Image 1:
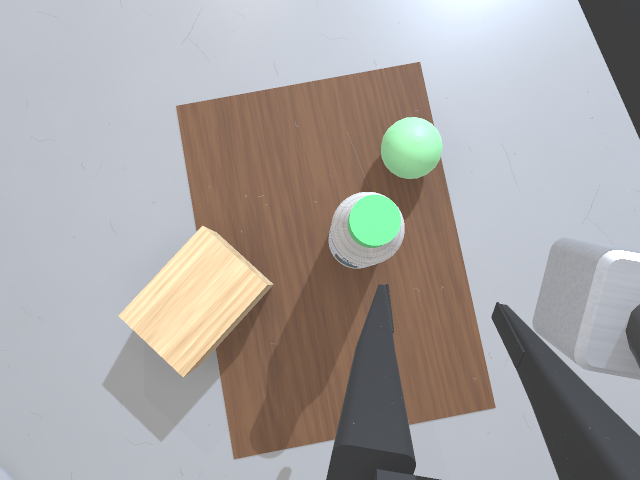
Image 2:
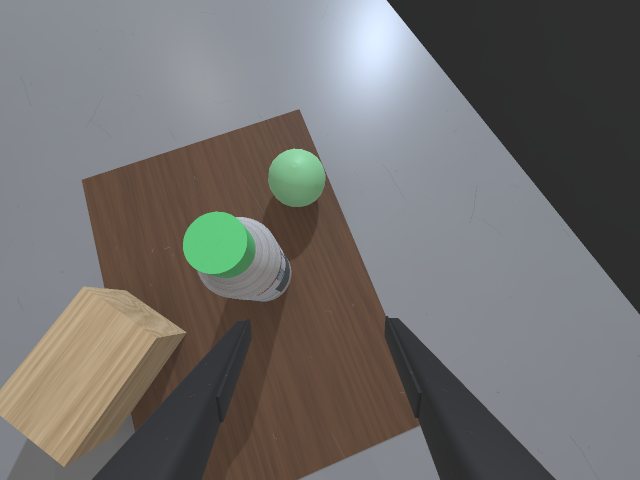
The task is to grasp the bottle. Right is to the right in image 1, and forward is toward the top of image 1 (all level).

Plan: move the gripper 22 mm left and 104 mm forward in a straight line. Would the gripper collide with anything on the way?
Yes.
